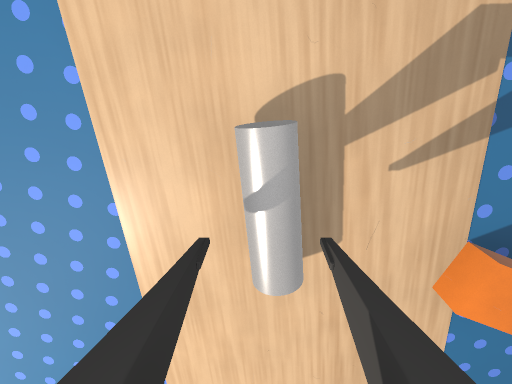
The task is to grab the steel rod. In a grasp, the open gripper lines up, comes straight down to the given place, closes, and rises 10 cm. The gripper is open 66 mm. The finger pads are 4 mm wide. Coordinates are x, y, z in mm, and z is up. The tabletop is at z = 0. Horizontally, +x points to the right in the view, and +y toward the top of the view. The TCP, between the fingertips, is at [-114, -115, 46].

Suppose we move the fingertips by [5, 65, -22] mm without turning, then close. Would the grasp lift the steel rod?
No

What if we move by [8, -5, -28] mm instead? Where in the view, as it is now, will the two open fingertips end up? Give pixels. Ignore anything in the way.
[228, 225] and [322, 225]

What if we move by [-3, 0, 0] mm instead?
[205, 240] and [315, 240]

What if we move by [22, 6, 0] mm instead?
[245, 231] and [358, 231]

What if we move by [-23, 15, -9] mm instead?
[174, 210] and [281, 209]

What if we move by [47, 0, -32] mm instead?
[283, 218] and [377, 218]

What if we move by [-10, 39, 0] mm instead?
[187, 178] and [306, 177]
